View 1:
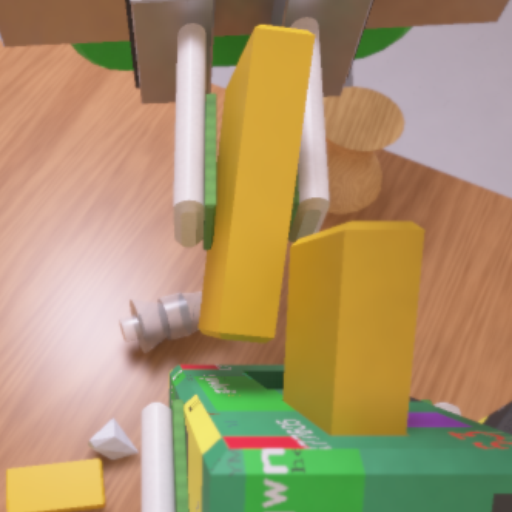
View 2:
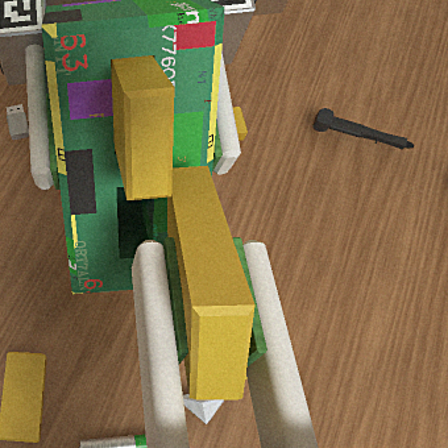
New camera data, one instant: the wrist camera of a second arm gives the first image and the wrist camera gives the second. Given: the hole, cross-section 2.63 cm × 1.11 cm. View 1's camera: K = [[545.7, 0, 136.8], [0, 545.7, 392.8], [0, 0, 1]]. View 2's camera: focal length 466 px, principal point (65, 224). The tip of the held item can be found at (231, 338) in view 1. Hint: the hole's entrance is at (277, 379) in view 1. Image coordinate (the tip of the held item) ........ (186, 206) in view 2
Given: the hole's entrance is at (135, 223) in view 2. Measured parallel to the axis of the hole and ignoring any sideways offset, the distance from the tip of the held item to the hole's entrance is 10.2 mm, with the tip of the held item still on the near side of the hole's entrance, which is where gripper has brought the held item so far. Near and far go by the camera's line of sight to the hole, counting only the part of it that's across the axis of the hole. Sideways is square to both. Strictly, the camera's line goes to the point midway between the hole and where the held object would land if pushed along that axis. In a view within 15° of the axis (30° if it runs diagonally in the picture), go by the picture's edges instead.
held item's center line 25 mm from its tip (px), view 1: (246, 212)
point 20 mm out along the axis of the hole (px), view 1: (282, 289)
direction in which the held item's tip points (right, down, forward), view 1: [-0.10, 0.98, 0.14]
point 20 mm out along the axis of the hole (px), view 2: (145, 262)
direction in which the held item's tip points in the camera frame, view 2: [0.09, -0.56, 0.82]
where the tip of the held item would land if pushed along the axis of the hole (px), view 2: (178, 189)
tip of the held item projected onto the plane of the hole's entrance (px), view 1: (229, 387)

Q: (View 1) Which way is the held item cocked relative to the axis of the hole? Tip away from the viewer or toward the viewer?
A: toward

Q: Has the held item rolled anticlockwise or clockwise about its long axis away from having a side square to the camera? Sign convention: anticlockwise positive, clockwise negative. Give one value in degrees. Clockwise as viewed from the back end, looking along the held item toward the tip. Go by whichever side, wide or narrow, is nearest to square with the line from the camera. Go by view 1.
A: 12

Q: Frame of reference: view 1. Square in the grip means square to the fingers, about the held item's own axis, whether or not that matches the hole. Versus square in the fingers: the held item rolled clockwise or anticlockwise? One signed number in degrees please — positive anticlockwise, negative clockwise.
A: 8

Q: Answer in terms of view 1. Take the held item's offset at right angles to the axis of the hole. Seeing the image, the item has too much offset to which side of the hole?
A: The left

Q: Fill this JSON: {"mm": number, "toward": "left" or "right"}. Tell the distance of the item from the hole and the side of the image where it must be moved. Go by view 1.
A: {"mm": 10.2, "toward": "right"}

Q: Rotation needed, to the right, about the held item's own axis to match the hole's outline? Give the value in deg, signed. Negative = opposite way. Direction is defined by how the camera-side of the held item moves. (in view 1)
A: -2

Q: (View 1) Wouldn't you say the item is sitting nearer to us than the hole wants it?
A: Yes

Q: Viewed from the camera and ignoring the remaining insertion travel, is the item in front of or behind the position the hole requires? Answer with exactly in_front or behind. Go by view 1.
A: in_front

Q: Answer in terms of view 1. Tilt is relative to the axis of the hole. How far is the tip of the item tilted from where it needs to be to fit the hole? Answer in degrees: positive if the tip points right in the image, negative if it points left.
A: -5°
